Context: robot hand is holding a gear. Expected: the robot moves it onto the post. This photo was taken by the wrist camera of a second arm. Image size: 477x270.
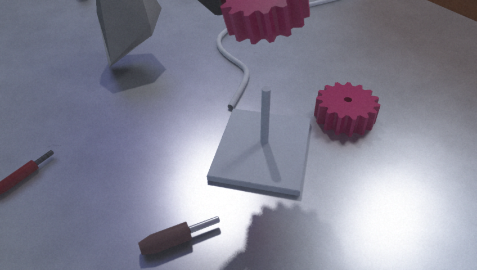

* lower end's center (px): (267, 18)
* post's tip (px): (266, 88)
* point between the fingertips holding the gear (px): (264, 3)
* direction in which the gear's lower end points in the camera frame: [0.24, 0.64, 0.73]
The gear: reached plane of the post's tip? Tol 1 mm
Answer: no
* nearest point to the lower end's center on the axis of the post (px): (268, 21)
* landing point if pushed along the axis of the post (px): (265, 85)
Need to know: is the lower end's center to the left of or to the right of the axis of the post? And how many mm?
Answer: left, 0.7 mm
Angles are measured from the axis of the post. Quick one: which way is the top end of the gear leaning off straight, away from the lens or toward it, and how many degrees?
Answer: Toward the lens, 7°
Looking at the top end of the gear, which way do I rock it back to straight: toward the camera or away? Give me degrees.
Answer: Away from the camera, 7°
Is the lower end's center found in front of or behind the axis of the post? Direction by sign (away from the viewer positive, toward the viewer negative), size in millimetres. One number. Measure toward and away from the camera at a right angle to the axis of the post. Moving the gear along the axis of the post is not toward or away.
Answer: +3.7
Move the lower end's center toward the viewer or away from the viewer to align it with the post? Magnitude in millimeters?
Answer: toward, 3.7 mm
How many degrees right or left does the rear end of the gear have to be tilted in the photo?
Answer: 12° right.
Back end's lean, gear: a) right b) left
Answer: b
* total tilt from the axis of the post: 14 degrees
